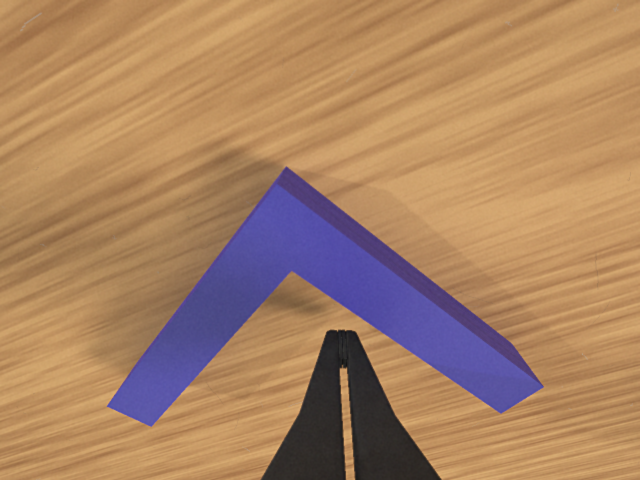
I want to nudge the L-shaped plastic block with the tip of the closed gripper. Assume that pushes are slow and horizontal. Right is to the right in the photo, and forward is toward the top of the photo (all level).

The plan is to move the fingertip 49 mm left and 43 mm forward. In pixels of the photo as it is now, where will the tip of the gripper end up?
(221, 248)

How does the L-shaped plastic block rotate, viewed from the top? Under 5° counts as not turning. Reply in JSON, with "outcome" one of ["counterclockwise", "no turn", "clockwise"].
{"outcome": "no turn"}

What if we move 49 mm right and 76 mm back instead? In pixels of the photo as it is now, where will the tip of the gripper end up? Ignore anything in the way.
(425, 441)

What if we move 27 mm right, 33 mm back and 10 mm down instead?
(390, 370)

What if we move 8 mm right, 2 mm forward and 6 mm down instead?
(357, 321)
